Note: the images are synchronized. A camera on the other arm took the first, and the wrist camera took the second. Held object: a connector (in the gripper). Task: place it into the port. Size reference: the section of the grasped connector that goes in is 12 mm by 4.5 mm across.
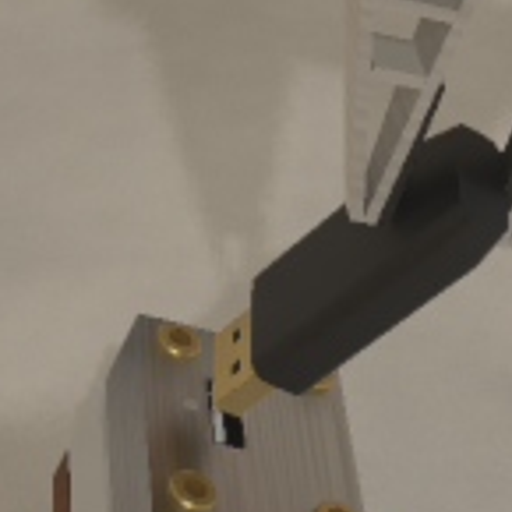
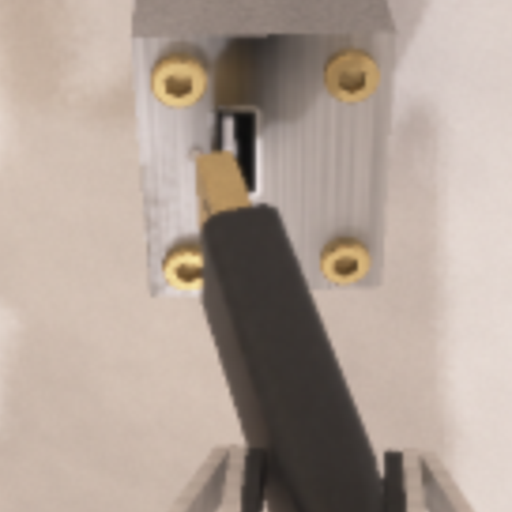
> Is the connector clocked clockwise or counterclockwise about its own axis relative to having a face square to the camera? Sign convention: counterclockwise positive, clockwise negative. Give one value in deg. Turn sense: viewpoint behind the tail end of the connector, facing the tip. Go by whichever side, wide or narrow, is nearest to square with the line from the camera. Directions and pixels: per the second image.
-13.4

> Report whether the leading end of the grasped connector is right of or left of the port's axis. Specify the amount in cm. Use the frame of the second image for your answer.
0.3 cm left

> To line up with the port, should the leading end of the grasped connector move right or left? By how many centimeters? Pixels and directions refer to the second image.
0.3 cm right

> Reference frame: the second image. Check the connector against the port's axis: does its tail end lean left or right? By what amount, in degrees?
12.5 deg right

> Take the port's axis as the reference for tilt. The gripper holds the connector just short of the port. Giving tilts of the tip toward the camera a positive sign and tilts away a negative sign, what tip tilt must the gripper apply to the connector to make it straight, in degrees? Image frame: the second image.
-12.1°

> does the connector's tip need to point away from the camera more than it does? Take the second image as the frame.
yes
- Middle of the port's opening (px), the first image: (225, 414)
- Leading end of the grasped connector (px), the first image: (225, 376)
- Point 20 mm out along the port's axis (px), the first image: (282, 316)
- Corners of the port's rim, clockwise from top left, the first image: (205, 378), (238, 386), (246, 450), (212, 443)
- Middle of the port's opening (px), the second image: (236, 153)
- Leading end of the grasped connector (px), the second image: (213, 186)
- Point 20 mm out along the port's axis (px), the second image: (242, 244)
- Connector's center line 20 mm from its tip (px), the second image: (256, 307)
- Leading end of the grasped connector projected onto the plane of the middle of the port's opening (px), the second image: (212, 155)
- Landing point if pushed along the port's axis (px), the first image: (205, 411)

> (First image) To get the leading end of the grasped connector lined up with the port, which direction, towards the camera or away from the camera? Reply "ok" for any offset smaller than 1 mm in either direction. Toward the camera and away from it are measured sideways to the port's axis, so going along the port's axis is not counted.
Away

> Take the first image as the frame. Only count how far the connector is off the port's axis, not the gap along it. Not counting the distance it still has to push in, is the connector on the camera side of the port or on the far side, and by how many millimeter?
On the camera side, 2 mm.
